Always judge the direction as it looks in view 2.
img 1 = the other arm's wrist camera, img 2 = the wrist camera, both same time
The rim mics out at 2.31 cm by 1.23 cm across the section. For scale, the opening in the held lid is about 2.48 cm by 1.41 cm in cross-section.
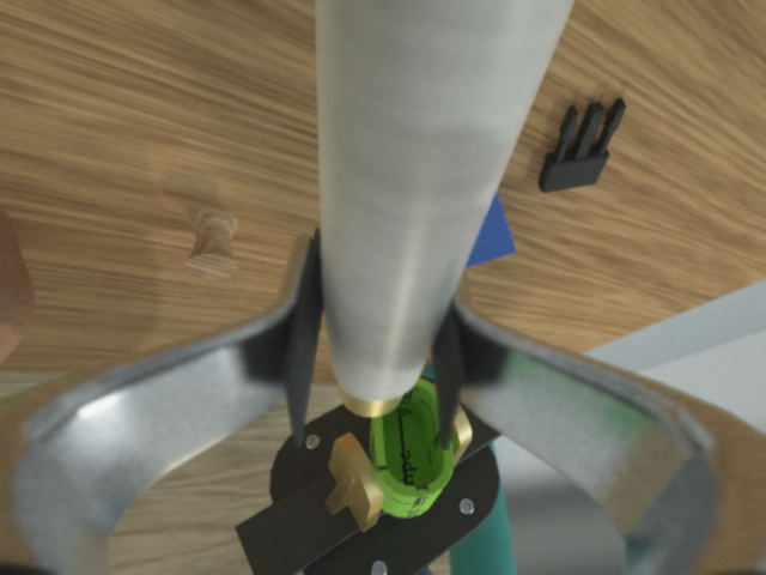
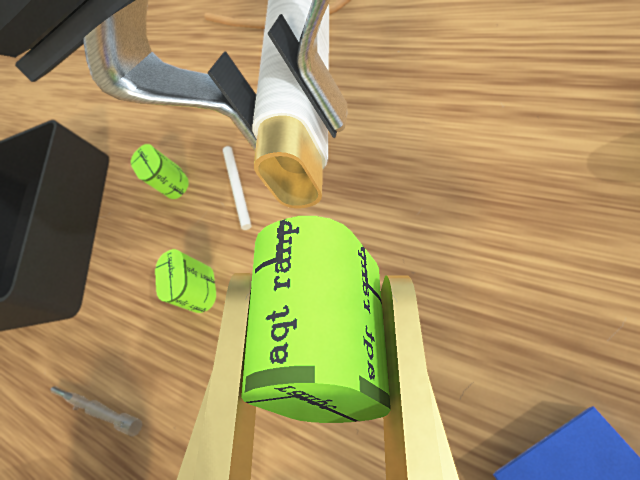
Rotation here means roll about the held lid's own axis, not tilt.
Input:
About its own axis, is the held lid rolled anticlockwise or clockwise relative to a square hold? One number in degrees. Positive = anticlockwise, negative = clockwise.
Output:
27
